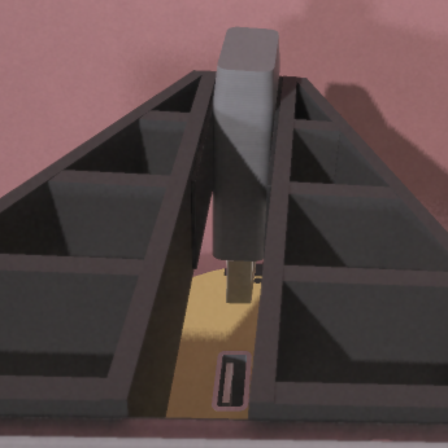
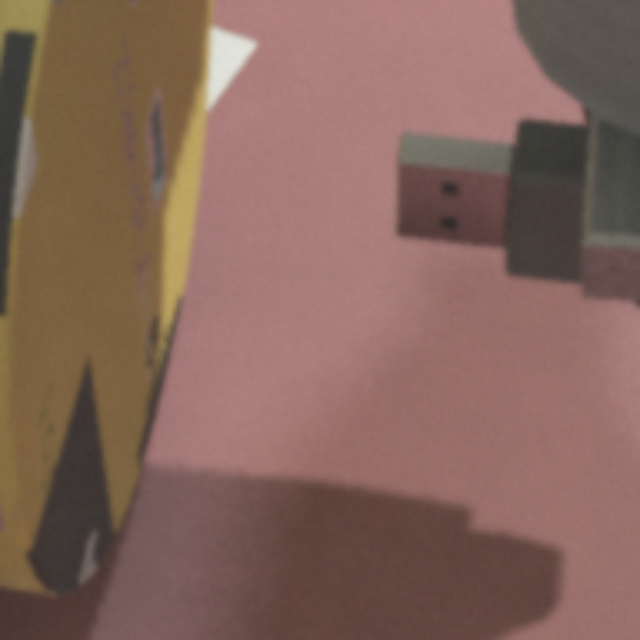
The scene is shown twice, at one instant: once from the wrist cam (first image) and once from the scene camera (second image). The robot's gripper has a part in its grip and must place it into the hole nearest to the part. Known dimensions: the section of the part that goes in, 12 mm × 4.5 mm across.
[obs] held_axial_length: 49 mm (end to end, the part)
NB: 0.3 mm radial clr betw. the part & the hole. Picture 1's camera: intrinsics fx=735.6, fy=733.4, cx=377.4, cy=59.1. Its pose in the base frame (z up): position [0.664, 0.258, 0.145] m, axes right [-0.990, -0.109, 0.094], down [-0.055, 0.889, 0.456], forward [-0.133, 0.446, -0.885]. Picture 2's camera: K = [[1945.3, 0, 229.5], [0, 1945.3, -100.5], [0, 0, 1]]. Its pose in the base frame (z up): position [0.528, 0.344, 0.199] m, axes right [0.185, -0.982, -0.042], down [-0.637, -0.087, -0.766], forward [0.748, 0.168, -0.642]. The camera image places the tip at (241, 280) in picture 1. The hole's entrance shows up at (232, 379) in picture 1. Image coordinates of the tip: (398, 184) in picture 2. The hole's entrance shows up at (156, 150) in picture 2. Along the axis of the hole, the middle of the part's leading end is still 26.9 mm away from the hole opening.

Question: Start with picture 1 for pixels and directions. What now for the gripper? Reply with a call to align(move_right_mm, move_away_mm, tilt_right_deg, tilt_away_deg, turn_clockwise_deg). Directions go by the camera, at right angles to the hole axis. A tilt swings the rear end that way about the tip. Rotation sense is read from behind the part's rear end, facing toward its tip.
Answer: align(-1.2, 0.2, 0, 0, -2)
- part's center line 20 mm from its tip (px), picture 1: (244, 194)
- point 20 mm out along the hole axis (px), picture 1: (234, 307)
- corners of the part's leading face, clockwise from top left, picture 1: (233, 257), (256, 258), (251, 305), (225, 304)
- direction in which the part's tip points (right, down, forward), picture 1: [-0.11, 0.89, 0.45]
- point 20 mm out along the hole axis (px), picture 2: (336, 170)
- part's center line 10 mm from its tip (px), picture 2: (491, 195)
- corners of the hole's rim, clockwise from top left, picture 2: (157, 93), (165, 171), (155, 205), (147, 127)
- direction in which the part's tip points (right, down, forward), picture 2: [-0.98, -0.09, 0.17]
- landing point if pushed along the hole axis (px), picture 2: (154, 157)
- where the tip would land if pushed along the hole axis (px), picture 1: (238, 380)
